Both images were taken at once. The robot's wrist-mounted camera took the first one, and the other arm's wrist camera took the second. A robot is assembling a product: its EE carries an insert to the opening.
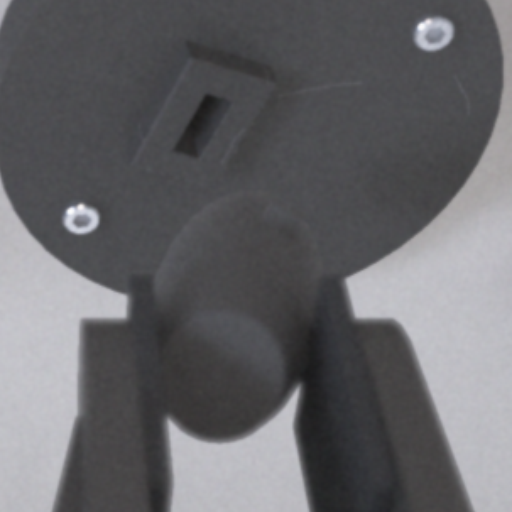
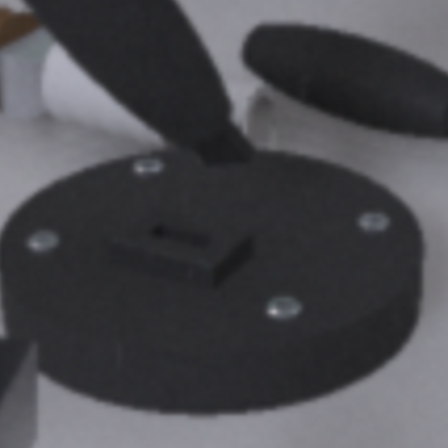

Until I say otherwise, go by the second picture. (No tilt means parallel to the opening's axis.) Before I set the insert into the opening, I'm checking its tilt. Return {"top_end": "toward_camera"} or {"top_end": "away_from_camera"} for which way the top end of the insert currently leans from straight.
{"top_end": "toward_camera"}
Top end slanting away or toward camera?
toward
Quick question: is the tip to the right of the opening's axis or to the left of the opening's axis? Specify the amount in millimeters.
right, 8.0 mm
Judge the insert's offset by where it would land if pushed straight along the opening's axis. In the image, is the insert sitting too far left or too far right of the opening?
Right
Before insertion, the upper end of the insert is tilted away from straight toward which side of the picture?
Left
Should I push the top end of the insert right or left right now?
Right
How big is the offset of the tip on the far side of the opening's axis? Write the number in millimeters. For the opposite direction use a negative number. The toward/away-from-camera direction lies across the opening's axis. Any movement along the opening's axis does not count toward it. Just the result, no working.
3.8
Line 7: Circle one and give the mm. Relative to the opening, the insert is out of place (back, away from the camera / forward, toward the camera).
Back, away from the camera, 3.8 mm
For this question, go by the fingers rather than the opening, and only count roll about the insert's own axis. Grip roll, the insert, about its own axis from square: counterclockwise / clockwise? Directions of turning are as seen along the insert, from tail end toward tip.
clockwise
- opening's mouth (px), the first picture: x=203, y=127
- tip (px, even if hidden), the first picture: x=255, y=226
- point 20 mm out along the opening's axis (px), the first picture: x=235, y=234
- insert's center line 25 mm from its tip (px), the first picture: x=243, y=275
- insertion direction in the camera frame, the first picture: [-0.08, -0.55, 0.83]
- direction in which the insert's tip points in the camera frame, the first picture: [0.22, -0.05, 0.98]
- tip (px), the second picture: x=231, y=157
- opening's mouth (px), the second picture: x=182, y=235
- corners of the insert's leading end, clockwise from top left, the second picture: x=215, y=153, x=255, y=149, x=248, y=162, x=208, y=166
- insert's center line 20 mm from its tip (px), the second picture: x=156, y=67
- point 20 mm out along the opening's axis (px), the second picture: x=177, y=115
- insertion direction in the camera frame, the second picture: [0.00, 0.84, 0.54]
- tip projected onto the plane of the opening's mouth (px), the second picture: x=233, y=222
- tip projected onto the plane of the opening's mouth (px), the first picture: x=236, y=168
